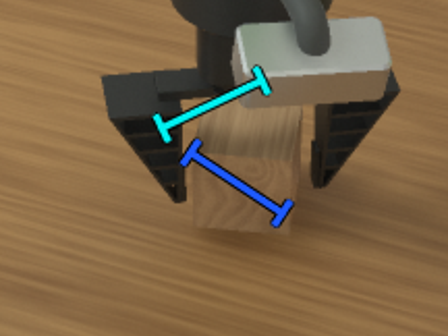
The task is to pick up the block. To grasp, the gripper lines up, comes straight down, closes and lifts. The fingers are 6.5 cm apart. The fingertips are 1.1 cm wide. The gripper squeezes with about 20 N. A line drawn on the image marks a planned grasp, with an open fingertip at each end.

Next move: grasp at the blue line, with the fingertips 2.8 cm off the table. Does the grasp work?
No
